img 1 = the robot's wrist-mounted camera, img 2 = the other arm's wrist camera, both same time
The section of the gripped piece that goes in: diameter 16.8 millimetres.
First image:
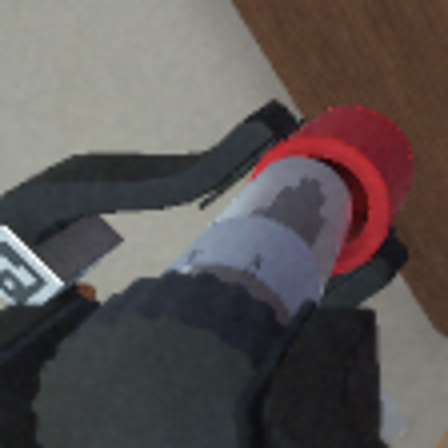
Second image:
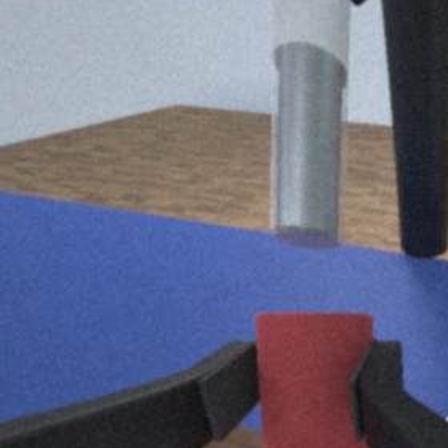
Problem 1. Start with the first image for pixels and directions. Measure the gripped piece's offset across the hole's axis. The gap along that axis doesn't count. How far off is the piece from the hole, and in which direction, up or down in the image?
5 mm up

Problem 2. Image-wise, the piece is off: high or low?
High

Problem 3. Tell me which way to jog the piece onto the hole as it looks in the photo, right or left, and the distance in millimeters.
Left, 1 millimeter

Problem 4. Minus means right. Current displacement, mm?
-1 mm

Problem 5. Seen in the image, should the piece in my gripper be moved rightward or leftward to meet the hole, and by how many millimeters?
Leftward, 1 mm

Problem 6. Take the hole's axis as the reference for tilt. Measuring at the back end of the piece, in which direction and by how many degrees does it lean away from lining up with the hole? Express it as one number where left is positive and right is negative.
-4°

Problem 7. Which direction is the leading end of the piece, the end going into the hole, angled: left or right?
left

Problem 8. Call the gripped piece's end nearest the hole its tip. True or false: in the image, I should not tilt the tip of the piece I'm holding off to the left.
True
